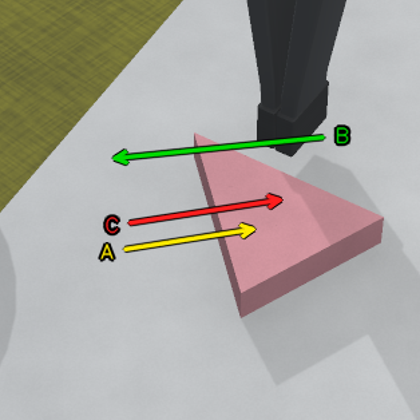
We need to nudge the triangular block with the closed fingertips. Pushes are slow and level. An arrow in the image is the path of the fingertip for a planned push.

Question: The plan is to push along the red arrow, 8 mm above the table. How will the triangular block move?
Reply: It slides, and turns clockwise by about 45° (seen from above).
